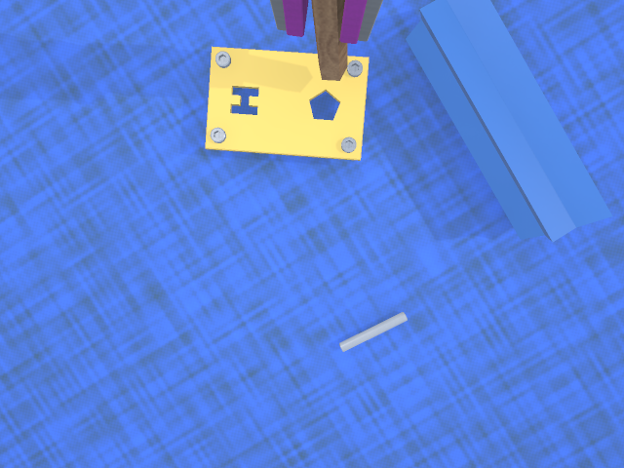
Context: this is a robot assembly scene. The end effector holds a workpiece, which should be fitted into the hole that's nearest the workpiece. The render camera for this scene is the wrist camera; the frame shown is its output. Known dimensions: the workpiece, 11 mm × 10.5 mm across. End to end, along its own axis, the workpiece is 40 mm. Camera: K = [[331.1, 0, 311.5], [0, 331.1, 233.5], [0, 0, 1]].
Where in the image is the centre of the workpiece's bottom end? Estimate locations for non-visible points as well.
(332, 69)
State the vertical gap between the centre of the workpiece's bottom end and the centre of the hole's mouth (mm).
9.5 mm
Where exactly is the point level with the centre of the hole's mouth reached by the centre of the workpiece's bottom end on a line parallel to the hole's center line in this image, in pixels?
(331, 80)
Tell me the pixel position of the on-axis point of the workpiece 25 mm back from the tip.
(328, 10)
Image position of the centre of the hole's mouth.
(324, 106)
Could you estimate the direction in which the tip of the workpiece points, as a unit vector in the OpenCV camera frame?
[0.11, 0.25, 0.96]
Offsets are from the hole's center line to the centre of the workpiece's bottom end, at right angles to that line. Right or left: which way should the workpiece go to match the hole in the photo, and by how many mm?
Left, 2.2 mm
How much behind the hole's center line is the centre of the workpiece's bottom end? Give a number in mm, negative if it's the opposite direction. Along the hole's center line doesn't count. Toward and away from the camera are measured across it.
10.4
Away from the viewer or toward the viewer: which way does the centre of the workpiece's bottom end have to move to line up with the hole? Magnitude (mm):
toward, 10.4 mm
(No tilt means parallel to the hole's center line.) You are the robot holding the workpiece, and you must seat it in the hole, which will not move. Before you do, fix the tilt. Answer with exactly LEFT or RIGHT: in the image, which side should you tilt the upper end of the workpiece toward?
RIGHT
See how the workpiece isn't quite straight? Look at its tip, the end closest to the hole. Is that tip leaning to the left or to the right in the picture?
Right
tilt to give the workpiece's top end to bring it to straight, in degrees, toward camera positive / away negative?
+16°
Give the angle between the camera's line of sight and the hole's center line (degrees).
19°
